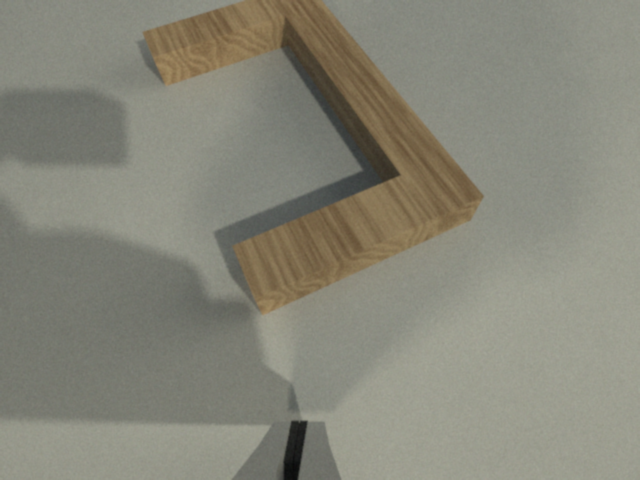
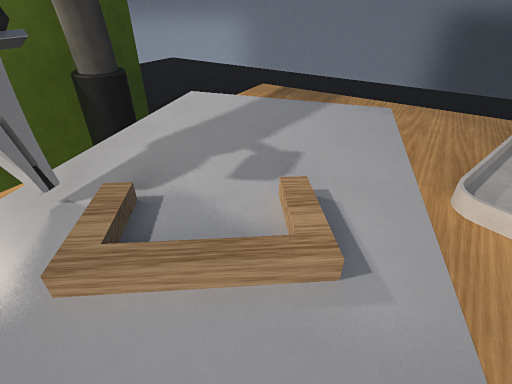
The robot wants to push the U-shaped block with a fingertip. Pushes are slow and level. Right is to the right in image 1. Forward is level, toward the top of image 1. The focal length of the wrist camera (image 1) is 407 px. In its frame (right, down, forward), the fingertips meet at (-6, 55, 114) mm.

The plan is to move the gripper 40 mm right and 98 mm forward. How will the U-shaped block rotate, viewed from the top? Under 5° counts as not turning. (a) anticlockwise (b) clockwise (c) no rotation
a
